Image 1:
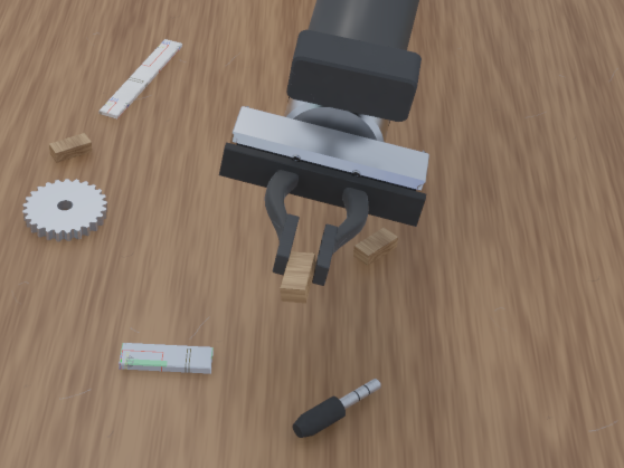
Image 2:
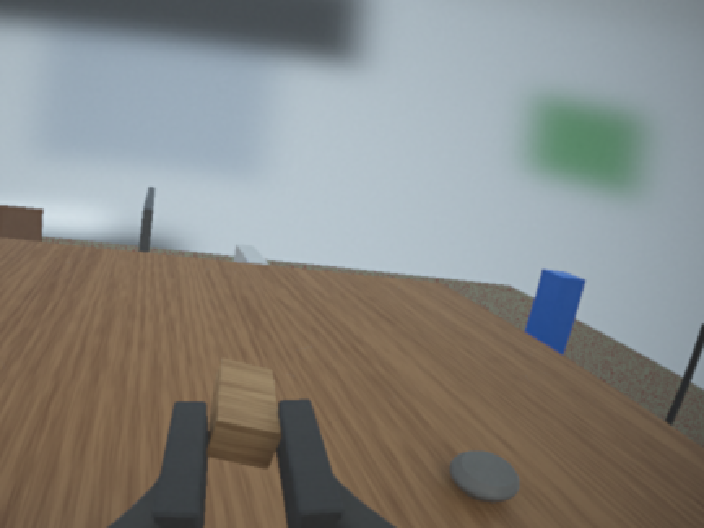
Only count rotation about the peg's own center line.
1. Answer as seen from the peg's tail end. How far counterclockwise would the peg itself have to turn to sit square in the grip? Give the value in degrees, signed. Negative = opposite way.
+15.4
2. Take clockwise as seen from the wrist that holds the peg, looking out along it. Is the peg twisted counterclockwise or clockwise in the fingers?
clockwise
